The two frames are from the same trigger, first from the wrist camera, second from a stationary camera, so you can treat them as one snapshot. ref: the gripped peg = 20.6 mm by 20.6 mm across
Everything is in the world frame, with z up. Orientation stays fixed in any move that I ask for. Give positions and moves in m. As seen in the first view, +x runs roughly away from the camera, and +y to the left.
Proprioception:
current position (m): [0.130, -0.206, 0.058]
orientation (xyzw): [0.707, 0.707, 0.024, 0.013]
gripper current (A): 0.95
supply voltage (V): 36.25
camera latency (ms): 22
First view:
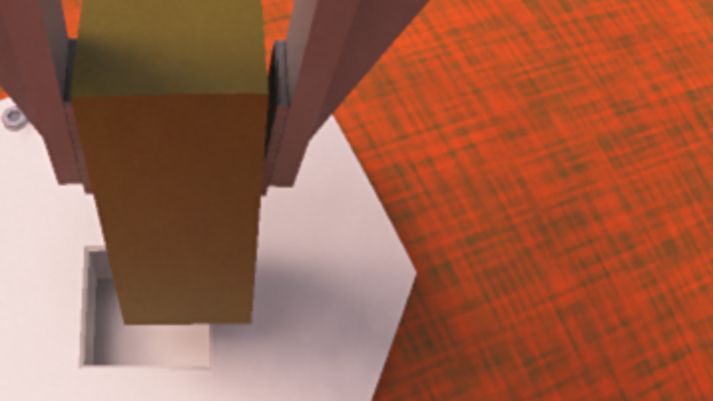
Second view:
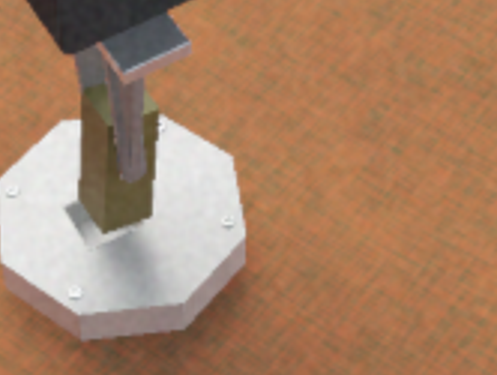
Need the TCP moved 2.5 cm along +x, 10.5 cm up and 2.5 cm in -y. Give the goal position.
[0.155, -0.231, 0.163]
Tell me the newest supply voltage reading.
36.25 V
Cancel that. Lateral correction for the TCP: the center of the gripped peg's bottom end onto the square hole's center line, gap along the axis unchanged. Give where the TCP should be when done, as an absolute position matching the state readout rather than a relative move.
[0.128, -0.199, 0.058]
